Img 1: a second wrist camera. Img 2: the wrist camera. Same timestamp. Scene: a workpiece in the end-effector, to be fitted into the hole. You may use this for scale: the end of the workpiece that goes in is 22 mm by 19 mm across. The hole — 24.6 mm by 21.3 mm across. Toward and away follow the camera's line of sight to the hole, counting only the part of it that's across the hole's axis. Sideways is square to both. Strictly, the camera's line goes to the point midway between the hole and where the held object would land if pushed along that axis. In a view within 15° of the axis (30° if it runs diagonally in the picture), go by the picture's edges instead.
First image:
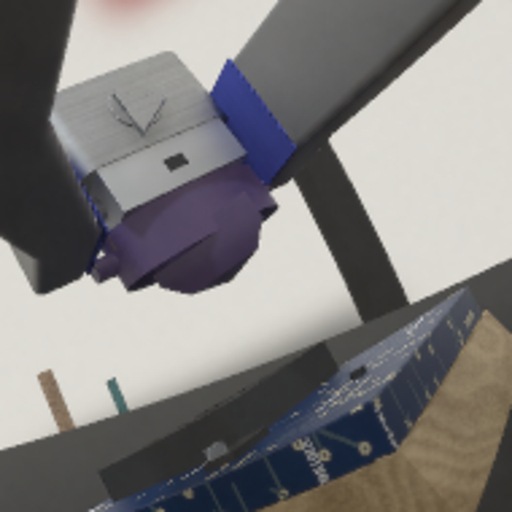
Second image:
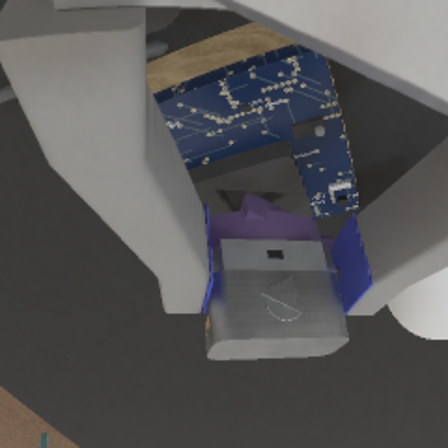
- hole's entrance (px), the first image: x=215, y=406
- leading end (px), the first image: x=227, y=275
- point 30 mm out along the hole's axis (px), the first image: x=147, y=284
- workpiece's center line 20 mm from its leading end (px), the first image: x=168, y=189
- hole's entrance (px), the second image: x=248, y=204
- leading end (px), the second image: x=256, y=207
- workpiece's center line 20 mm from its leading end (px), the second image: x=266, y=266
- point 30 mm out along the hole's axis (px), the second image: x=258, y=275
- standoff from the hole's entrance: 19.6 mm
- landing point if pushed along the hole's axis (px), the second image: x=248, y=159
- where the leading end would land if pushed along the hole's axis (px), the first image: x=281, y=369
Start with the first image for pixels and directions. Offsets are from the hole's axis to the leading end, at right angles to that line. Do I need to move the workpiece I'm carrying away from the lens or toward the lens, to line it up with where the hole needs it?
I need to move it away from the lens.
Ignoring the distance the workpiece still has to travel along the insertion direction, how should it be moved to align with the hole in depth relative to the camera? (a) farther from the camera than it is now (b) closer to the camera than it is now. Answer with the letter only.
a
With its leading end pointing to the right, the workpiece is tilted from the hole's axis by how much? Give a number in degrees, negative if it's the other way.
+2
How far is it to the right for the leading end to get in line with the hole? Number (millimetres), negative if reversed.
-14.6
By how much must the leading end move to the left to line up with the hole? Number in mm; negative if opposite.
+14.6
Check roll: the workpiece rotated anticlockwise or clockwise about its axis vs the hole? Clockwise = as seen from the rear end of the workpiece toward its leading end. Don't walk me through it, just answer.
clockwise
